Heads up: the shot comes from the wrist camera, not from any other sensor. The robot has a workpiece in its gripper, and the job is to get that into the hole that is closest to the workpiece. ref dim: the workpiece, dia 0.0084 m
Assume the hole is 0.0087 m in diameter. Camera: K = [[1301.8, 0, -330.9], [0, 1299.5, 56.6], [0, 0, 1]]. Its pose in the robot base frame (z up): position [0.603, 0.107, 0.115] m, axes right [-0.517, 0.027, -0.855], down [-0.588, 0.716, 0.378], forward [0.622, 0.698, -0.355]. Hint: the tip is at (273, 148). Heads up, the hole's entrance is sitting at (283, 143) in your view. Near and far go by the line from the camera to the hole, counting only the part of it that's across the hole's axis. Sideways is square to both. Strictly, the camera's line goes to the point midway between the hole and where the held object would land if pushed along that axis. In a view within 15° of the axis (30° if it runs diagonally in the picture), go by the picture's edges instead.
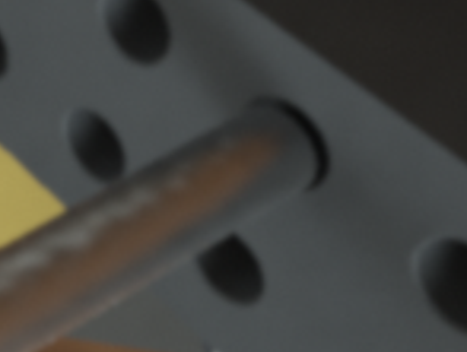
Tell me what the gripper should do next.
It's lined up and straight, so push it straight in.

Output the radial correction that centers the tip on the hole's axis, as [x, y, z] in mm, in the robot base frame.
[0.0, 0.1, 0.0]

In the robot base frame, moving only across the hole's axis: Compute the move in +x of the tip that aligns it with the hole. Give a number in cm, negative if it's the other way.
0.0

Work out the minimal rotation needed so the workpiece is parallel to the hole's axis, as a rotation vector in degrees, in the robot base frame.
[0, 0, 0]
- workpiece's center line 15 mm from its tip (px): (151, 220)
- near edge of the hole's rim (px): (314, 125)
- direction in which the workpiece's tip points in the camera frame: [0.86, -0.38, 0.35]
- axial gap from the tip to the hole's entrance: 0.1 cm
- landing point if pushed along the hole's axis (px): (284, 142)
